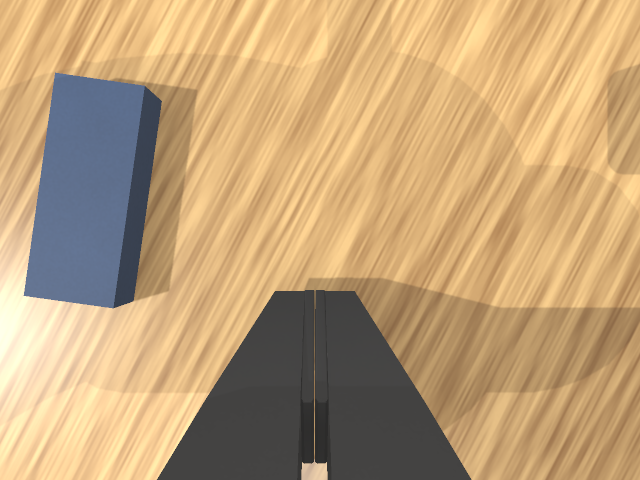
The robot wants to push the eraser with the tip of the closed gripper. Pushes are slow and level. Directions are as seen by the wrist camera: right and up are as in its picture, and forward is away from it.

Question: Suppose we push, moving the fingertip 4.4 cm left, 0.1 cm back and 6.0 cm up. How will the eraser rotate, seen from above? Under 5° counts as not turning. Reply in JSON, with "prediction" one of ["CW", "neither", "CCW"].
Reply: {"prediction": "CCW"}

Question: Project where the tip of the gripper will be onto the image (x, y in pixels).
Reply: (128, 61)

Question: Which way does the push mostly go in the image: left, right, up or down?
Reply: up
